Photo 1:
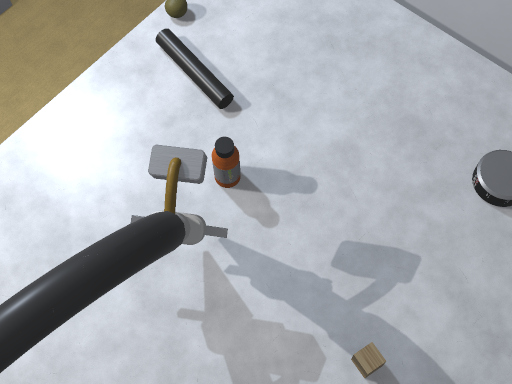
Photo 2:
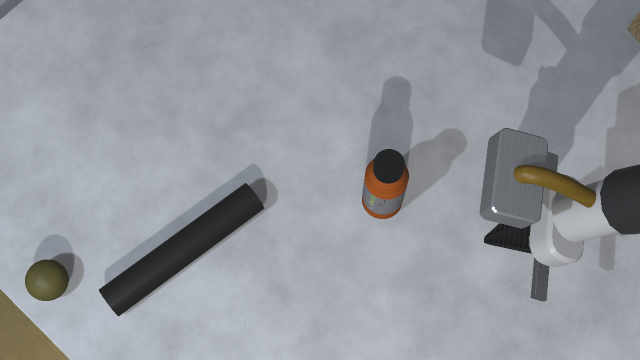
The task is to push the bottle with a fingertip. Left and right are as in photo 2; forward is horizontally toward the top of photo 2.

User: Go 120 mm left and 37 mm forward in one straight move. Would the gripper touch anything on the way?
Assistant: Yes.
